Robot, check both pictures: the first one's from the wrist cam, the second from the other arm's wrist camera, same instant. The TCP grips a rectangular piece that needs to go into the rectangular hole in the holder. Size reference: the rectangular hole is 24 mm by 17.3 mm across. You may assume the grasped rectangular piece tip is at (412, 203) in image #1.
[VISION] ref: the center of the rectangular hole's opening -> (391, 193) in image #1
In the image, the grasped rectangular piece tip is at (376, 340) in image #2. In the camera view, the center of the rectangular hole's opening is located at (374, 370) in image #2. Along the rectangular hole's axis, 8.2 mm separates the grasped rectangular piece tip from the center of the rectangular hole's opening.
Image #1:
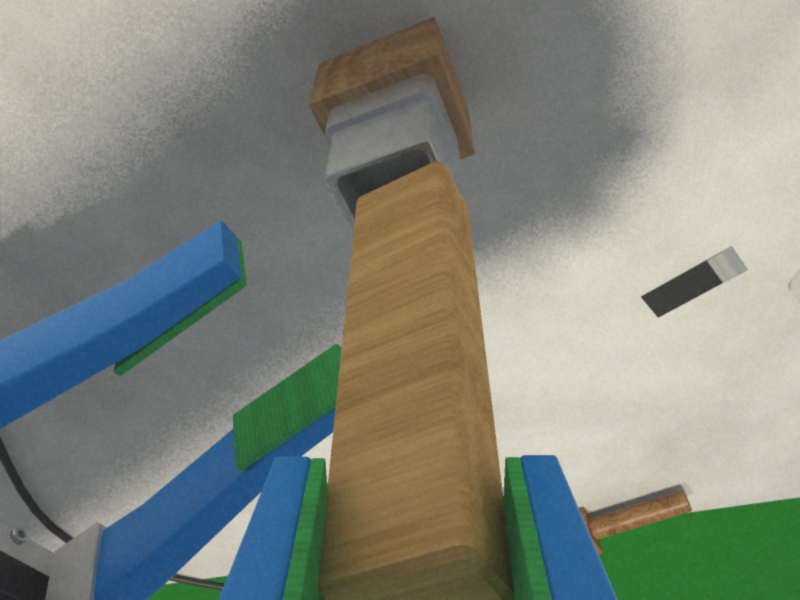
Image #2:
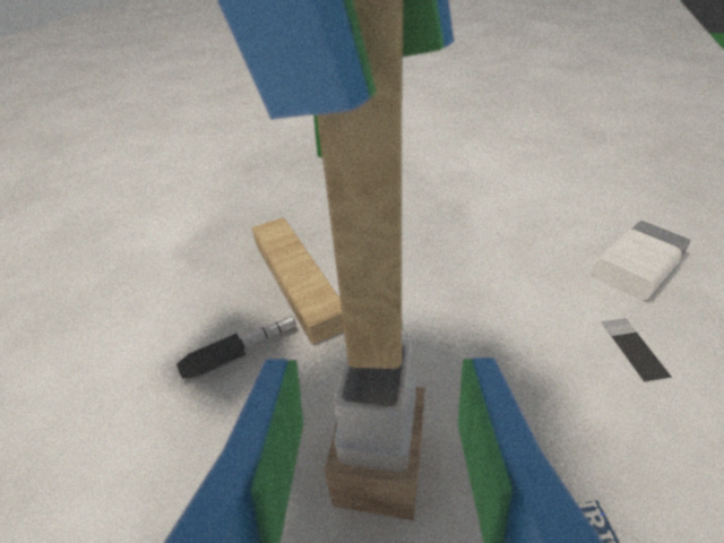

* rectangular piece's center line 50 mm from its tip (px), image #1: (414, 347)
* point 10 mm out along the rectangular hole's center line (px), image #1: (391, 215)
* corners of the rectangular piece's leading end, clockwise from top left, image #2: (357, 316), (398, 316), (397, 367), (351, 366)
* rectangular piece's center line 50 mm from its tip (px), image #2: (369, 212)
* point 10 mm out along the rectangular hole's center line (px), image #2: (373, 350)
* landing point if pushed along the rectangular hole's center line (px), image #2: (377, 356)
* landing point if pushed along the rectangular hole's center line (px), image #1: (412, 186)

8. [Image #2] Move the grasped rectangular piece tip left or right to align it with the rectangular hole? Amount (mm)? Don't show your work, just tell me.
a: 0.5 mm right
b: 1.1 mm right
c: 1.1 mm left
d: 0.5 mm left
c

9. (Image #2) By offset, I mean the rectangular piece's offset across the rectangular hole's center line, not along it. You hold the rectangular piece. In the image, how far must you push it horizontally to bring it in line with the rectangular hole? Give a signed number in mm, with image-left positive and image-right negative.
+1.1 mm

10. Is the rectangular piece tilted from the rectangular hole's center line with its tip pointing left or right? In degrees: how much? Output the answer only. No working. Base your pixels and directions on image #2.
0 degrees

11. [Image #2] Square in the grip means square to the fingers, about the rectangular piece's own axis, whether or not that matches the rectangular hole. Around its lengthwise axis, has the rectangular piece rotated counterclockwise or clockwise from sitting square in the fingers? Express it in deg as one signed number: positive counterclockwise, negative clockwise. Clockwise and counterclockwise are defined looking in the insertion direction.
27

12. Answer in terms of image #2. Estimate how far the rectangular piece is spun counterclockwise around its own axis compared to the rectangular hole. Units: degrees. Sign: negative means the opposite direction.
6

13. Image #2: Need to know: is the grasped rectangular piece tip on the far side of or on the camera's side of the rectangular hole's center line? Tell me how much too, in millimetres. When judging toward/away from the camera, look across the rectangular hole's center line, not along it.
far side, 5.5 mm

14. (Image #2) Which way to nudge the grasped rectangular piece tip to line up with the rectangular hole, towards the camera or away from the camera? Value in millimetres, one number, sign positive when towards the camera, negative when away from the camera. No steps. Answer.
5.5
